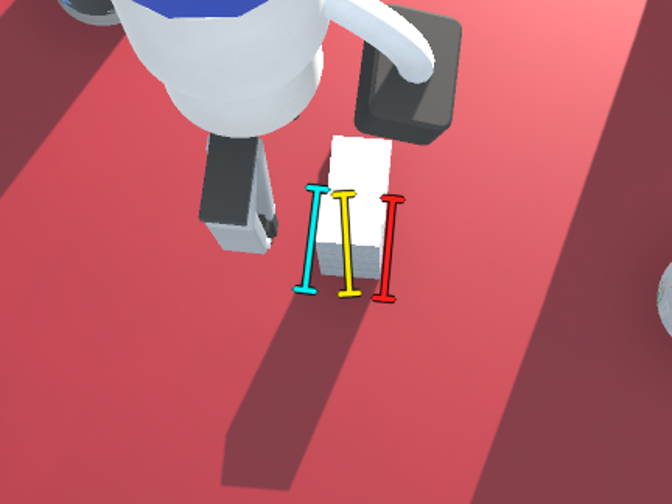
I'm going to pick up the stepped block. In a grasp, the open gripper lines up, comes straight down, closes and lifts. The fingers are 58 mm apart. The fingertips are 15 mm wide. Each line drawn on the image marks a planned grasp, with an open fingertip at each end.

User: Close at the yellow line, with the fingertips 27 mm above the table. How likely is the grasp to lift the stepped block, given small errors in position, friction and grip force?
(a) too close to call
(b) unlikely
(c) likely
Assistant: c
